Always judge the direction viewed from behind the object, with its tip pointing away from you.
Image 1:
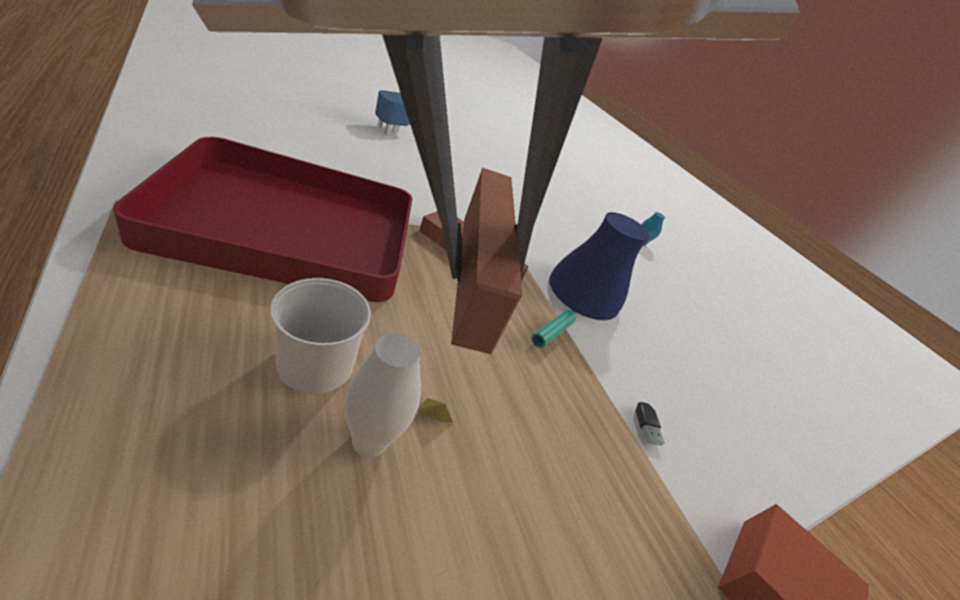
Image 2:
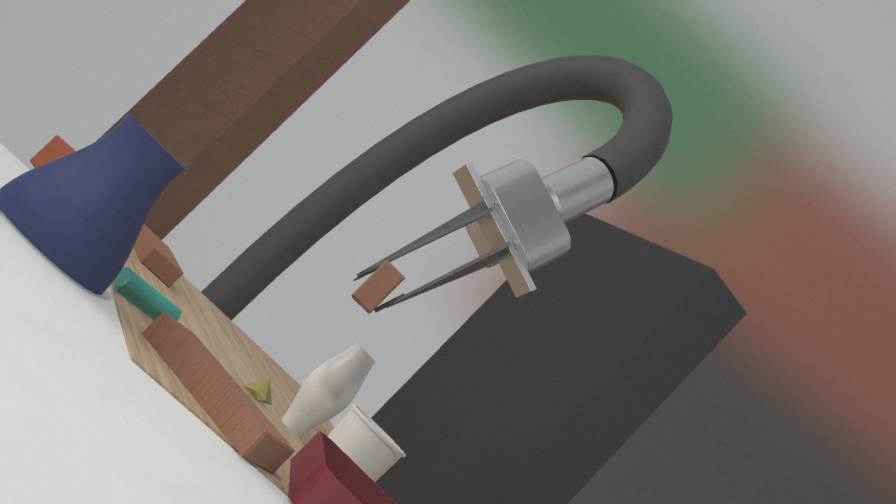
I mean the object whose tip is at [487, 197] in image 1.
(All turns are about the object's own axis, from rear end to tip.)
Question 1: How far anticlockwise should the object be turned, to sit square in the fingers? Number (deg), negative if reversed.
+18

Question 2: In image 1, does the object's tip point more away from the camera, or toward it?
Away

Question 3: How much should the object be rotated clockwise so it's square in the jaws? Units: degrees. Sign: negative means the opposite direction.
-18
